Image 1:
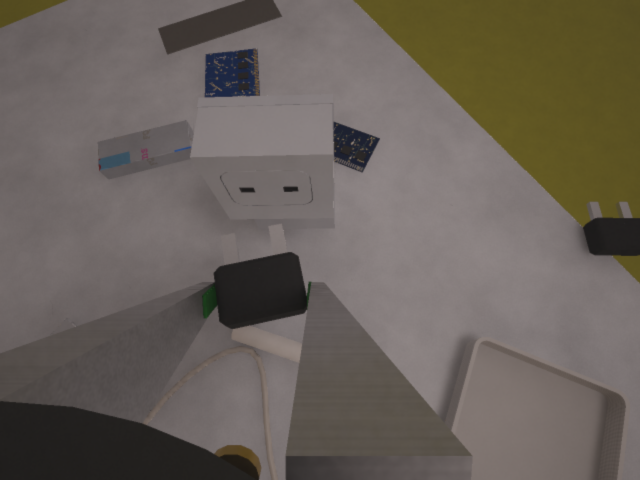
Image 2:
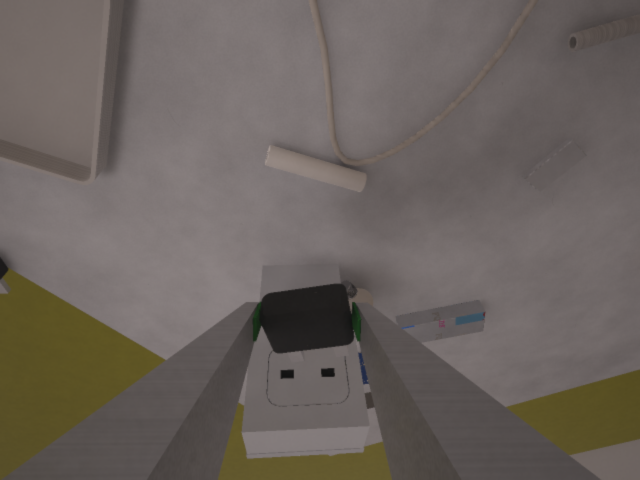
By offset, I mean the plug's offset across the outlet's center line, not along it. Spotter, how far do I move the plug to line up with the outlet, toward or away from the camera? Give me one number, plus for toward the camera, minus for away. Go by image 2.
-4.2 mm
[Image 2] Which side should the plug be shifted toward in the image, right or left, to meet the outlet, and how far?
Left, 6.1 mm
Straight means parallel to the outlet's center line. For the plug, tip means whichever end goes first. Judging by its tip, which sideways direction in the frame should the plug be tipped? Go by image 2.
Left
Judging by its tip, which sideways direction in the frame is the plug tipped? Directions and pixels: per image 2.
Right
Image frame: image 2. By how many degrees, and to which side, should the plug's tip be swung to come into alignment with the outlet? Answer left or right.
12.7 degrees, left
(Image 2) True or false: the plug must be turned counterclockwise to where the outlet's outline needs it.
True
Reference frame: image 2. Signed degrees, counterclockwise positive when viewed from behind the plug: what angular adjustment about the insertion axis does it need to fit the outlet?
+2.5
